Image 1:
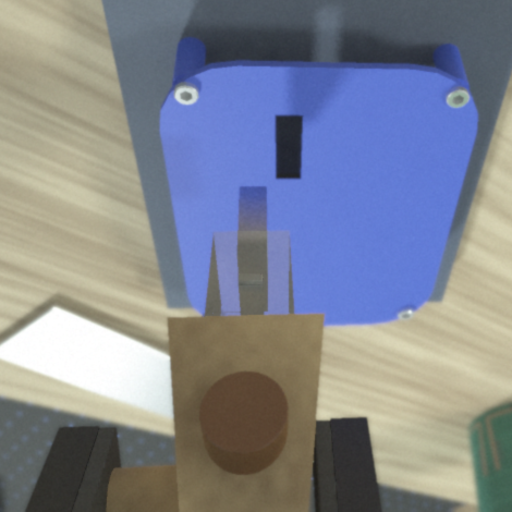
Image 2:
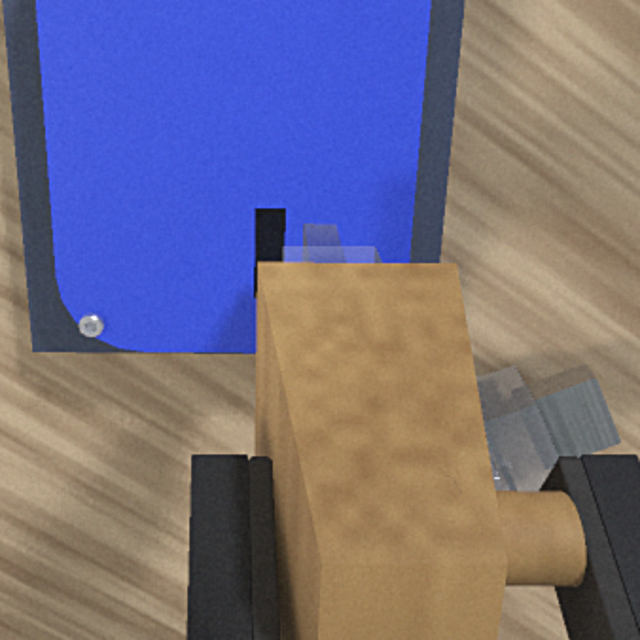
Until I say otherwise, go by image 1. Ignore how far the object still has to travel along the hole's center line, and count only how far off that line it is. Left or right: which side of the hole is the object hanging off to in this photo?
left
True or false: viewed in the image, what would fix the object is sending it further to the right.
True
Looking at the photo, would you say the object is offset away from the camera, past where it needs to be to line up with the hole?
Yes
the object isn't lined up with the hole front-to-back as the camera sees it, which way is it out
back, away from the camera
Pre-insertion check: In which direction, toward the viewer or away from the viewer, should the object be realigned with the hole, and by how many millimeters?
Toward the viewer, 4.0 mm
